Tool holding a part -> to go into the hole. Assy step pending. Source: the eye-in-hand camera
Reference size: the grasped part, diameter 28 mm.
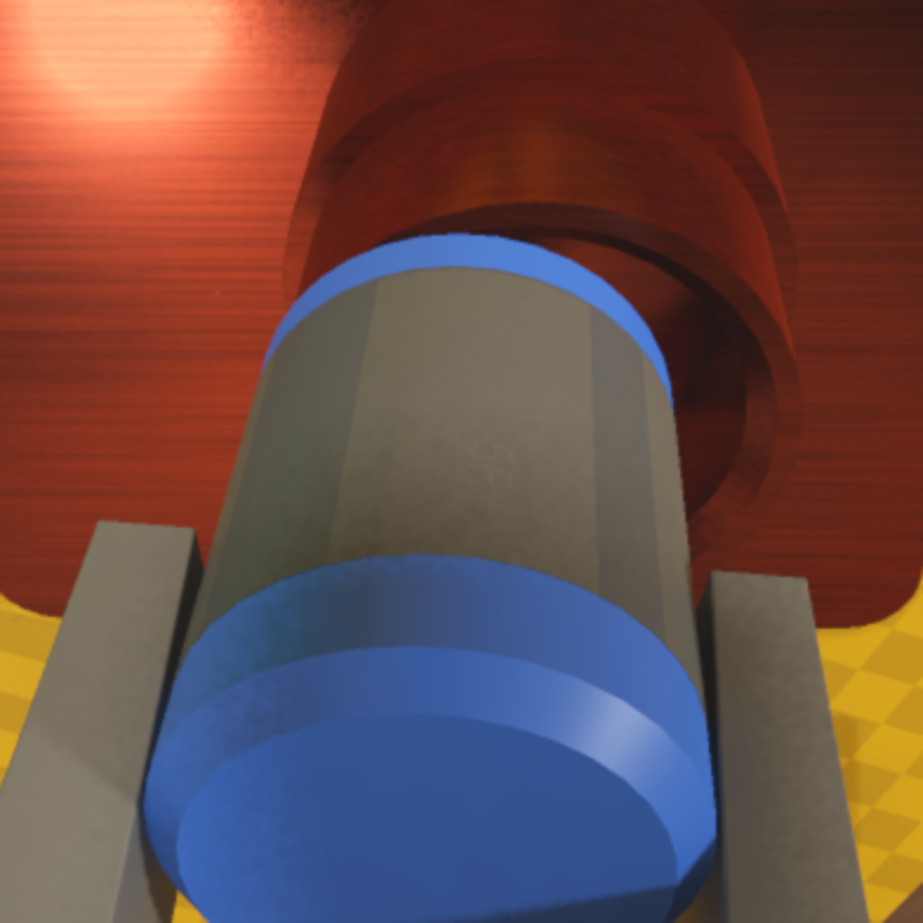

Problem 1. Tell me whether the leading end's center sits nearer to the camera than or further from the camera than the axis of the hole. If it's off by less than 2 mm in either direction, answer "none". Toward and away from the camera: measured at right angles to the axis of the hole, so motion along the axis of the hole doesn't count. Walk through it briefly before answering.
Leading end at (467, 394), hole at (535, 435)
Gap along the axis ≈ 2.5 mm
Pushed straight in, it lands at (469, 373)
Its miss has a component of 58.7 px nearer to the camera
Scale that way ≈ 11.03 px/mm
Offset = 58.7 / 11.03 = 5.3 mm
Answer: Nearer
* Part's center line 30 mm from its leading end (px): (438, 736)
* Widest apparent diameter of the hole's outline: 426 px
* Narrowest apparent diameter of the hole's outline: 332 px
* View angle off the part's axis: 37°
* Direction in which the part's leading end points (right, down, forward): [0.04, -0.63, 0.78]
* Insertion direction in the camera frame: [0.04, -0.63, 0.78]
